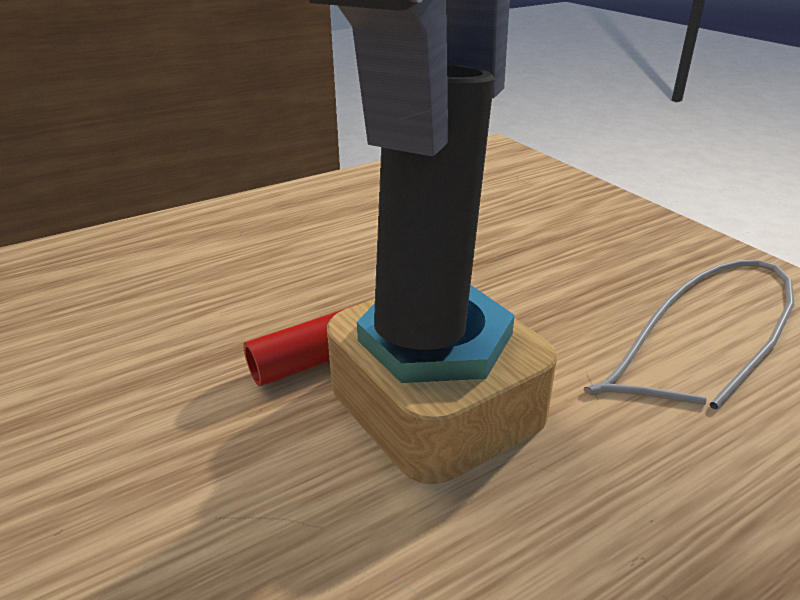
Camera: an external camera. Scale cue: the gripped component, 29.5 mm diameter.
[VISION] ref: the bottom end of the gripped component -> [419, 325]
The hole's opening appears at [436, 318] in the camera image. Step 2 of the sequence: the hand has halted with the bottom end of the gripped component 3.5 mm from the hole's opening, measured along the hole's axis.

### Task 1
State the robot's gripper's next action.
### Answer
Swing the gripped component's top 3° left and 6° to the near side, pivoting on its tip. Move the gripped component 5 mm right and 9 mm to the far side. Then slide it straight in.
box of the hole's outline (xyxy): [387, 292, 485, 348]
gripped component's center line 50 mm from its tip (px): [431, 173]
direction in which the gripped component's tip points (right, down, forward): [-0.06, 0.89, 0.46]
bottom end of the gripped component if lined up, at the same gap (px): [436, 309]
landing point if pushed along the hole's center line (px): [419, 334]
